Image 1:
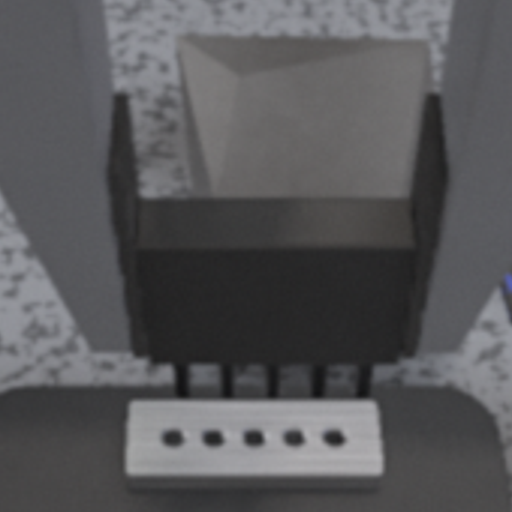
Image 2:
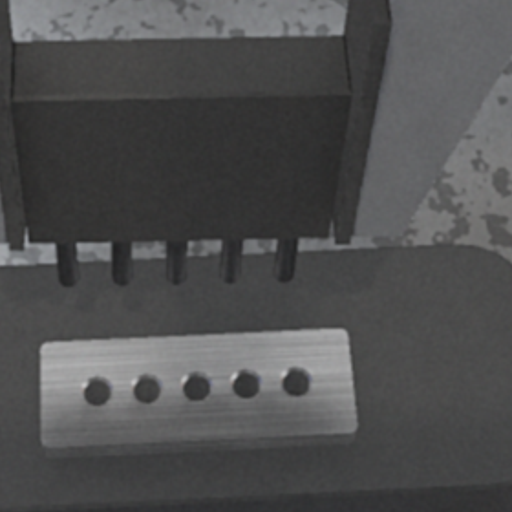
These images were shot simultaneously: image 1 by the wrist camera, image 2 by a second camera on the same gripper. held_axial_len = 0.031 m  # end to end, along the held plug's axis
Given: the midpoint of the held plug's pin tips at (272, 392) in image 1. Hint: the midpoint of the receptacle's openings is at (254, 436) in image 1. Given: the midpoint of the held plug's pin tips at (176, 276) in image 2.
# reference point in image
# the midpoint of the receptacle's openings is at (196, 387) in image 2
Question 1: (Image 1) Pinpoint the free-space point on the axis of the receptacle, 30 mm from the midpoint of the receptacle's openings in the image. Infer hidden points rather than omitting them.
(260, 274)
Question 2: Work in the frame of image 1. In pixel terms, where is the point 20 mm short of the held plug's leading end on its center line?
(274, 288)
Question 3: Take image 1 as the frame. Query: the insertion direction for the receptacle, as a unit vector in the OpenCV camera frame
[-0.03, 0.63, 0.77]
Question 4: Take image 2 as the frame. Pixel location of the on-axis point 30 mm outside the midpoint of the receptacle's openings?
(196, 253)
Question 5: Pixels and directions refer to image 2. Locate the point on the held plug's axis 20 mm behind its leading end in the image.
(178, 148)
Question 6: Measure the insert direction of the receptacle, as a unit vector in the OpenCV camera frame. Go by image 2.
[0.02, 0.45, 0.89]
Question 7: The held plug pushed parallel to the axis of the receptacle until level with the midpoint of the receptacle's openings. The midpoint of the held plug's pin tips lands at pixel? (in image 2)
(178, 342)
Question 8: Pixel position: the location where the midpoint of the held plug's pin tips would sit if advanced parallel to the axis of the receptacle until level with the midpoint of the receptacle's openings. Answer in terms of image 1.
(268, 469)
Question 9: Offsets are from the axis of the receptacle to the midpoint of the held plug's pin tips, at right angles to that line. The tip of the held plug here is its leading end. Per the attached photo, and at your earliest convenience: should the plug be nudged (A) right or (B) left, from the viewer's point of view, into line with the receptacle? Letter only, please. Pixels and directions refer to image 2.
A
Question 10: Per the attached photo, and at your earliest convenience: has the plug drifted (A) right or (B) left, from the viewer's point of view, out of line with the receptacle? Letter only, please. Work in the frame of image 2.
B
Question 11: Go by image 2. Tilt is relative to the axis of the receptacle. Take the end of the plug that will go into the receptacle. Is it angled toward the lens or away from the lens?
Toward the lens
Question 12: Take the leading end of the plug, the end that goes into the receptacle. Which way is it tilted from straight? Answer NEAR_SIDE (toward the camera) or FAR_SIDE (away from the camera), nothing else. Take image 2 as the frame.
NEAR_SIDE
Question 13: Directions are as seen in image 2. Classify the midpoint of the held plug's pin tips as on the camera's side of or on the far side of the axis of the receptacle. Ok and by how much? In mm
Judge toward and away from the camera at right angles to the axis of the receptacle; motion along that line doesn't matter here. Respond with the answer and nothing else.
far side, 5.0 mm
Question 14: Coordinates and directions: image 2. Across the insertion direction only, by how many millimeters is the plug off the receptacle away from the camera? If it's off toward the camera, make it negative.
+5.0 mm
